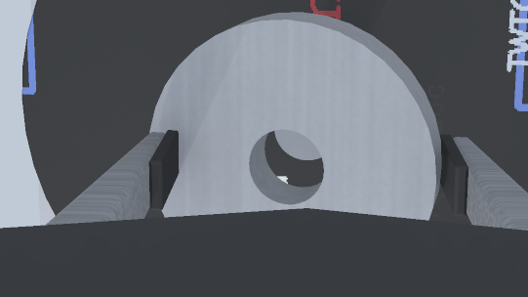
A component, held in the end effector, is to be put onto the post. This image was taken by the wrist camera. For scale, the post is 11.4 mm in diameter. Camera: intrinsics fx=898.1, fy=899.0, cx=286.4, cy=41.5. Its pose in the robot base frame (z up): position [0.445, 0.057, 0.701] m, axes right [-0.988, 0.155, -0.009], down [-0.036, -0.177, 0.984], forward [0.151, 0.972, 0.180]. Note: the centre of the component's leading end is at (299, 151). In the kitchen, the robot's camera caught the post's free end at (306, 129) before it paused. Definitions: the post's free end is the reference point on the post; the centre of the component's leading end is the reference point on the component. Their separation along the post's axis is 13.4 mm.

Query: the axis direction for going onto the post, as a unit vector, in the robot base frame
[0.05, 1.00, 0.00]

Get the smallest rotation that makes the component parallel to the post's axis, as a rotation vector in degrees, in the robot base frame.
[0, 0, -10]

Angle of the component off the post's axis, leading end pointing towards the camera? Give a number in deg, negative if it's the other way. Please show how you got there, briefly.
Leading end at (299, 151)
10 mm back along its center line: (282, 171)
If it were straight, that would be at (293, 171)
The difference has a component of 3.2 px further from the camera
At about 6.38 px/mm, that's 3.2 / 6.38 = 0.5 mm
Its tail end leans asin(0.5 / 10) = 3° that way, so its leading end points nearer to the camera
Answer: 3

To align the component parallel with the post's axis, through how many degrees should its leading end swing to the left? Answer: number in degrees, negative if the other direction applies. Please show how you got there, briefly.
Leading end at (299, 151)
10 mm back along its center line: (282, 171)
If it were straight, that would be at (293, 171)
The difference has a component of 11.2 px to the left
At about 6.71 px/mm, that's 11.2 / 6.71 = 1.7 mm
Its tail end leans asin(1.7 / 10) = 10° that way, so its leading end points to the right
Answer: 10
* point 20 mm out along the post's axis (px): (296, 164)
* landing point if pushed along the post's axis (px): (306, 129)
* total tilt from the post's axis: 10 degrees
